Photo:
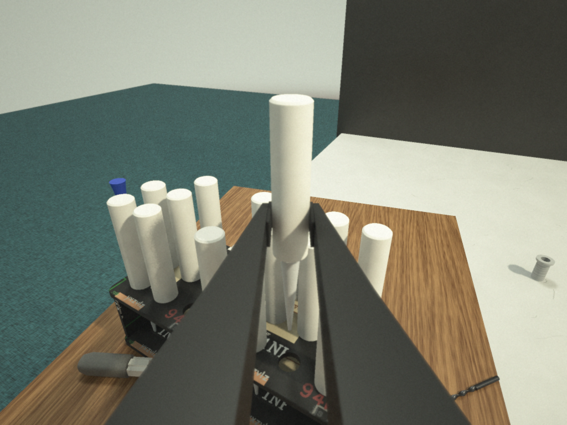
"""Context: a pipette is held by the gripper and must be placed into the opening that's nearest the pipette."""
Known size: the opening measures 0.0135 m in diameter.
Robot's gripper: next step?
It's lined up and straight, so push it straight in.
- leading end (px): (289, 329)
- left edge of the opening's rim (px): (277, 361)
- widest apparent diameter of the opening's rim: 22 px
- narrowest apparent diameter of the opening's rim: 20 px
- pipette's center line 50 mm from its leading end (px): (290, 257)
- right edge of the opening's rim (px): (300, 361)
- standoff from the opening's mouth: 26.6 mm
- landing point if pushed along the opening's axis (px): (289, 360)
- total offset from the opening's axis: 1.0 mm
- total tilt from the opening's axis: 0.0°
